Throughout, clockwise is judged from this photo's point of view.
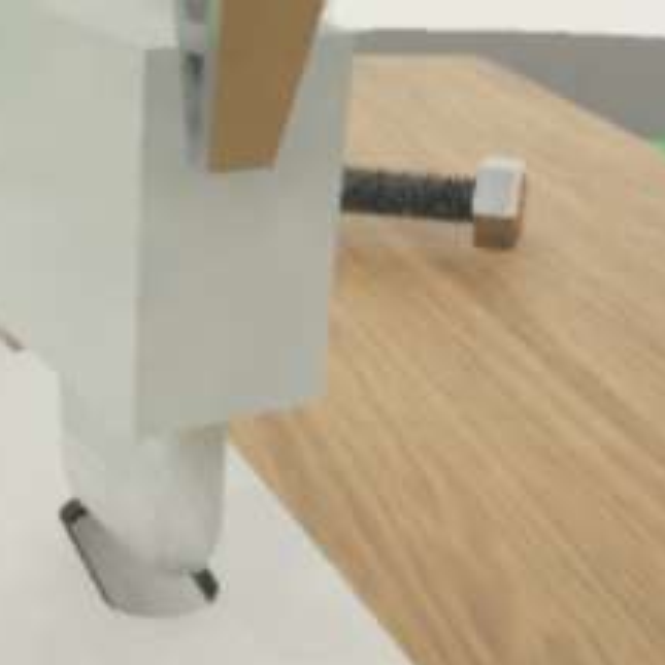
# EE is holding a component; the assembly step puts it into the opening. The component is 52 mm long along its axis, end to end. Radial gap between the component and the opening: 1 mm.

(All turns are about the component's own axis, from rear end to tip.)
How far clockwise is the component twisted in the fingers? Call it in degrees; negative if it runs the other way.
-8
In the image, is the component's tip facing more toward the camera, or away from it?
away
